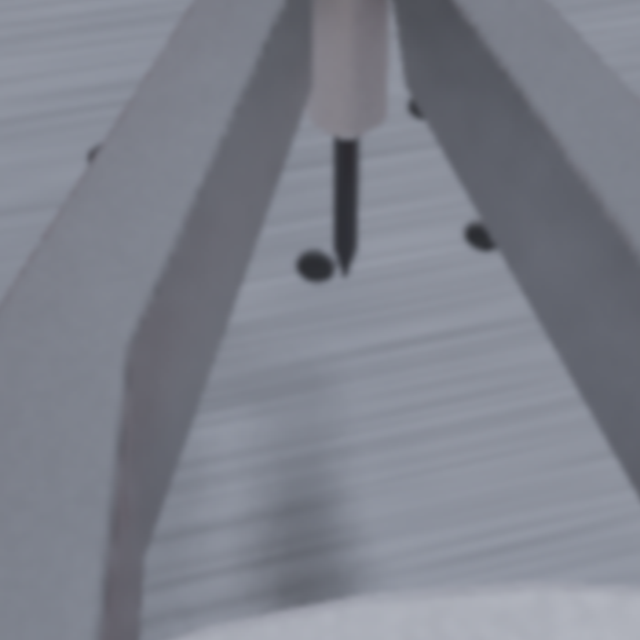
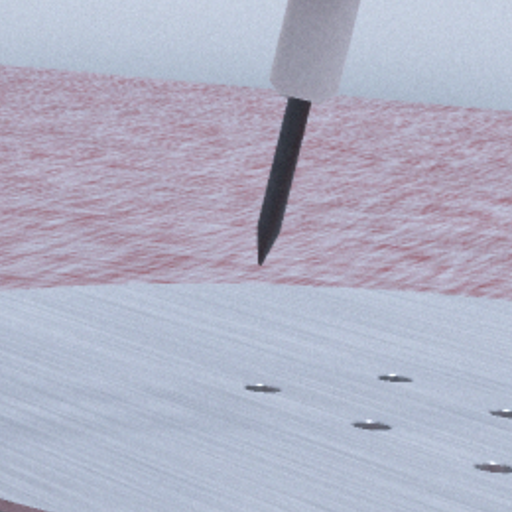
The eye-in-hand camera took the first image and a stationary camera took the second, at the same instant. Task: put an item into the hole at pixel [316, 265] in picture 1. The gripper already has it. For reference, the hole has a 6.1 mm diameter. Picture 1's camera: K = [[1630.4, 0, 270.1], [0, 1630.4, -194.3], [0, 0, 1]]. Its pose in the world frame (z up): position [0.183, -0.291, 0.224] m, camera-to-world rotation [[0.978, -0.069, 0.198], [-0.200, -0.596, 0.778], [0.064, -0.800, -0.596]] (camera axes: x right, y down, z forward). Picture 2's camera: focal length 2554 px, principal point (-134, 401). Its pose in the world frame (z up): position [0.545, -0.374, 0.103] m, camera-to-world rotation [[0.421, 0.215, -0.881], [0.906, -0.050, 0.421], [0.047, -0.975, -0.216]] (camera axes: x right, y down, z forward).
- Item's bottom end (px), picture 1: (344, 277)
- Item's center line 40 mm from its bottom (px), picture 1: (347, 23)
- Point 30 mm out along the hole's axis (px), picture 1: (333, 131)
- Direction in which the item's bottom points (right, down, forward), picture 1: [0.01, 0.90, 0.43]
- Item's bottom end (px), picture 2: (259, 265)
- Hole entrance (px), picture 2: (371, 425)
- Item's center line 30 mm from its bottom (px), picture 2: (308, 66)
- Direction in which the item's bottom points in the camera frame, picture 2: [-0.22, 0.97, 0.09]
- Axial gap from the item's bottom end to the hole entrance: 25 mm
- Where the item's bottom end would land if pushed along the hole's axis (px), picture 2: (246, 428)
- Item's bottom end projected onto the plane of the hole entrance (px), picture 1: (329, 386)

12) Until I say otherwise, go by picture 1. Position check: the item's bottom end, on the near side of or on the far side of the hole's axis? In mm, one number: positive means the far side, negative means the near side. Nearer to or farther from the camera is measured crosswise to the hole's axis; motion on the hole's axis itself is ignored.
-21

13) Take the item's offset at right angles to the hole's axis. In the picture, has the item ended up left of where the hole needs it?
No

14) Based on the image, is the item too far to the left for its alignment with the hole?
No

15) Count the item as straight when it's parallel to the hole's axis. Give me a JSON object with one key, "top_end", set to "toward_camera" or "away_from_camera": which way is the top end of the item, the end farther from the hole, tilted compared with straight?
{"top_end": "away_from_camera"}

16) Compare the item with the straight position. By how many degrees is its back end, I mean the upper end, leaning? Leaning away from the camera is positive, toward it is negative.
+11°

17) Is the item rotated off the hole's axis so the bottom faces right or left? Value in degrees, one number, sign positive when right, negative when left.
6

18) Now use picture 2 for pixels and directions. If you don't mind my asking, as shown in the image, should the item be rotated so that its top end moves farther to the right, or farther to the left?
Its top end should move 9° farther to the left.

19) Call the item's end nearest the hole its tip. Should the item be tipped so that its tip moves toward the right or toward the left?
Its tip should move toward the right.

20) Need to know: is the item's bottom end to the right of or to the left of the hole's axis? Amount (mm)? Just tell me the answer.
Left, 19 mm

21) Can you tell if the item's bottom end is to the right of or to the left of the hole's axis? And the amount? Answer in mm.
Left, 19 mm
